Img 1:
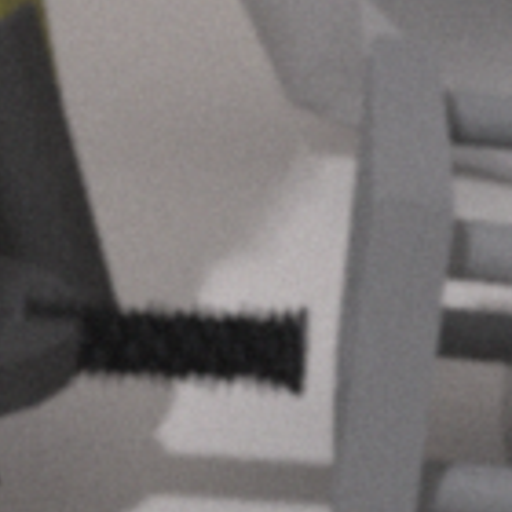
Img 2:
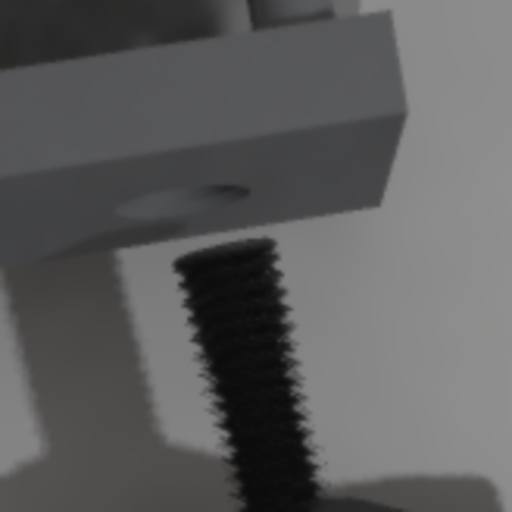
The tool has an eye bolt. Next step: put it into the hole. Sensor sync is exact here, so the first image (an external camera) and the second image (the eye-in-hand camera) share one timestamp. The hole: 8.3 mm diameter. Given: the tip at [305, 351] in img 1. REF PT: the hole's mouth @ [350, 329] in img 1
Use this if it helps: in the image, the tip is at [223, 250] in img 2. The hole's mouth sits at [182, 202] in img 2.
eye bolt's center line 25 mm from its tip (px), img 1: [4, 336]
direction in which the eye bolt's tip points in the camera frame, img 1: [1.00, 0.05, 0.05]
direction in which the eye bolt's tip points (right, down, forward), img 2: [-0.22, -0.97, -0.04]
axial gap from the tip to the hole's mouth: 3.6 mm
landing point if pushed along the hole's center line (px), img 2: [215, 200]
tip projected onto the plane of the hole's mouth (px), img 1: [348, 356]
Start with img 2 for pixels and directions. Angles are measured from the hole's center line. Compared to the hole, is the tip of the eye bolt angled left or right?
Left.
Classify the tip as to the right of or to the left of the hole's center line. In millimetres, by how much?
right, 2.3 mm
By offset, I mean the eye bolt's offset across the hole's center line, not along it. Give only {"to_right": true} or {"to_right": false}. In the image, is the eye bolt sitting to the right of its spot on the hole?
{"to_right": true}
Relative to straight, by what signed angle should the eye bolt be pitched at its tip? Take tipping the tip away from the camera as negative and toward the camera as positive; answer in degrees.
-2°
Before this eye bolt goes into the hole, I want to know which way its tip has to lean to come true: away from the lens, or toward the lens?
Away from the lens
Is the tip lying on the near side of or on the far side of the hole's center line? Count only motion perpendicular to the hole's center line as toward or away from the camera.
far side
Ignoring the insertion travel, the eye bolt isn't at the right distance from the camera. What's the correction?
Bring it closer to the camera.
